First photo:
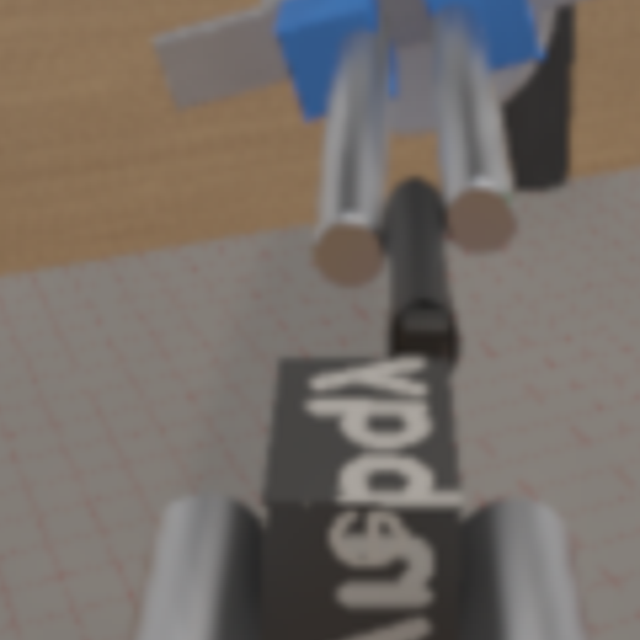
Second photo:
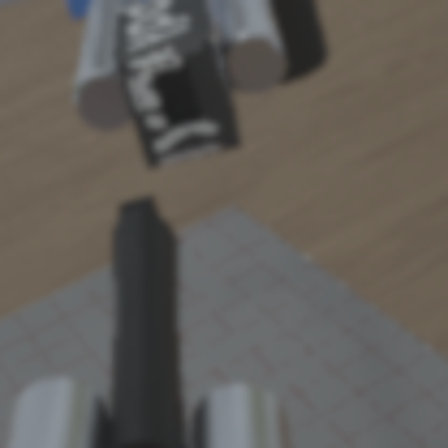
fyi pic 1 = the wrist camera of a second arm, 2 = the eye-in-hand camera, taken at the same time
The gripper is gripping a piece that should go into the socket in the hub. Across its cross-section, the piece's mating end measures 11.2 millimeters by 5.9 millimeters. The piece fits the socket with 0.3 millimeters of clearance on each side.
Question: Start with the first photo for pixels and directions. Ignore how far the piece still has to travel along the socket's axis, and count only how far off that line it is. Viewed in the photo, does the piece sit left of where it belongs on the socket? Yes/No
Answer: No
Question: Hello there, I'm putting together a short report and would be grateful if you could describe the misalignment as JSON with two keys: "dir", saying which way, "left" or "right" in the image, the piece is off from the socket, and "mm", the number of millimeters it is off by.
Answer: {"dir": "right", "mm": 7.9}
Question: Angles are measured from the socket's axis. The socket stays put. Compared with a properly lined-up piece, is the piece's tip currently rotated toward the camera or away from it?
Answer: The tip is rotated 4° toward the camera.
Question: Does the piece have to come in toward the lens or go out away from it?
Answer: in
